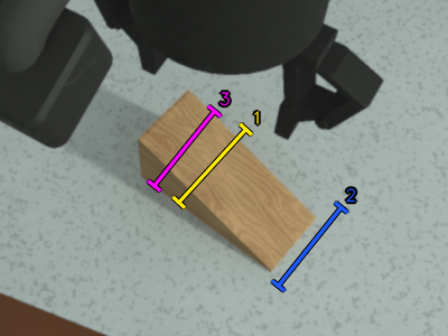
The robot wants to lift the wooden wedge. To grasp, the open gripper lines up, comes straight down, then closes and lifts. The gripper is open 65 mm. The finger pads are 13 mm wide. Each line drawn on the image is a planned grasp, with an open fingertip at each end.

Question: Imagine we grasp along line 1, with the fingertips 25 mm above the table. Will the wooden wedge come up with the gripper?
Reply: Yes.
